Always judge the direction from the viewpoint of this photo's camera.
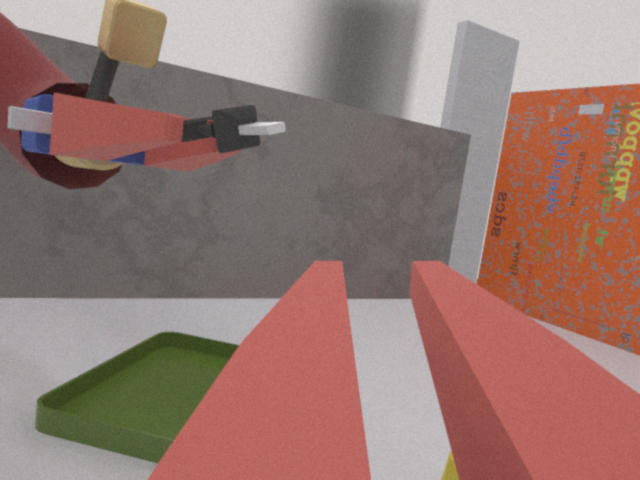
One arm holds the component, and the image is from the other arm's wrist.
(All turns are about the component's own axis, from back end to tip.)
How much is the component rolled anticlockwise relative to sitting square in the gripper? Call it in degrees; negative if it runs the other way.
17
